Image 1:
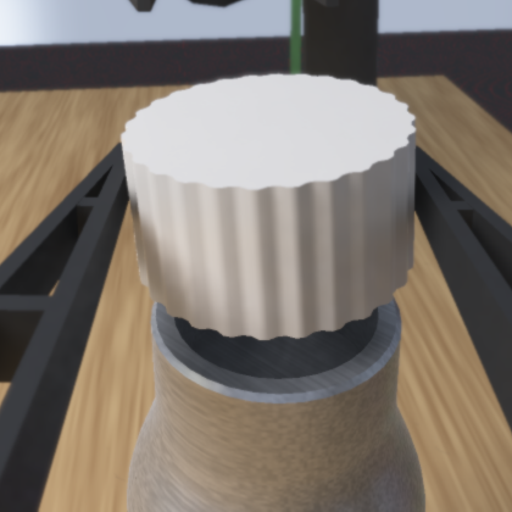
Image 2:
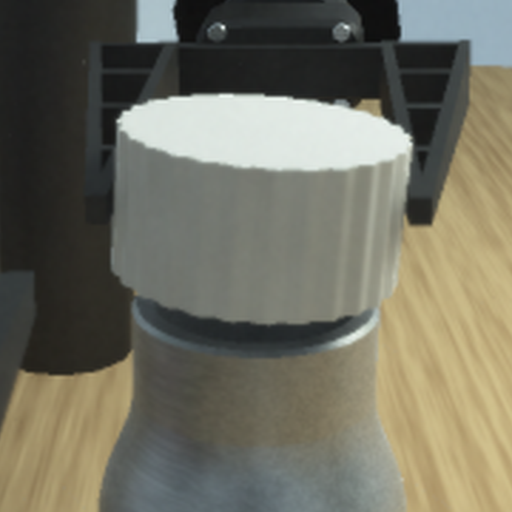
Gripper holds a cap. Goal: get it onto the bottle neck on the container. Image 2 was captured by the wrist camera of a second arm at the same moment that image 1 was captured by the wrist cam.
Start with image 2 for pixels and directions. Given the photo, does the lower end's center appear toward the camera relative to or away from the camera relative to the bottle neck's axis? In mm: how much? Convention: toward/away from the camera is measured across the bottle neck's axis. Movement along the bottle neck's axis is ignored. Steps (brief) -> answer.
Image 2: lower end at [254, 267], bottle neck at [255, 301]
Image 1: lower end at [274, 246], bottle neck at [275, 304]
Let g be the gap along the axis, d the offset away from image 2's camera, and s the offset to the right in image 2
s ≈ -0.4 mm
In image 2 it looks 6.5 mm out along the axis: 0.92 g + 0.38 d = 6.5
In image 1 it looks 11.1 mm out along the axis: 0.8 g - 0.59 d - 0.06 s = 11.1
Solving: g = 9.5 mm, d = -5.9 mm
Final answer: 5.9 mm toward
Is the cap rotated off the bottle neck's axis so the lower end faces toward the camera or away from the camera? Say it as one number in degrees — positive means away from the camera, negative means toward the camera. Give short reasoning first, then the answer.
If it were straight, the cap would be seen about 69° from end-on
It's seen about 69° from end-on
Its tail end leans 69 - 69 = 0°
Final answer: 0
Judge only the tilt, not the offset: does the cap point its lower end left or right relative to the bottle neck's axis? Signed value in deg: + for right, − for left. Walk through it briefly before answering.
Lower end at [254, 267]
20 mm back along its center line: [261, 168]
If it were straight, that would be at [255, 168]
The difference has a component of 5.9 px right
At about 5.28 px/mm, that's 5.9 / 5.28 = 1.1 mm
Its tail end leans asin(1.1 / 20) = 3° that way, so its lower end points left
Final answer: -3
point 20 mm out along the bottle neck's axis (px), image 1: [275, 215]
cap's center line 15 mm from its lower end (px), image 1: [270, 180]
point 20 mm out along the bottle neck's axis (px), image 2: [257, 206]
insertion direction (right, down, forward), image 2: [-0.01, 0.96, 0.26]
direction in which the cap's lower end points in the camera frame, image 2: [-0.07, 0.96, 0.26]
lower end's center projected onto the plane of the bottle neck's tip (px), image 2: [253, 312]
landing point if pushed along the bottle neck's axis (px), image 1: [274, 286]
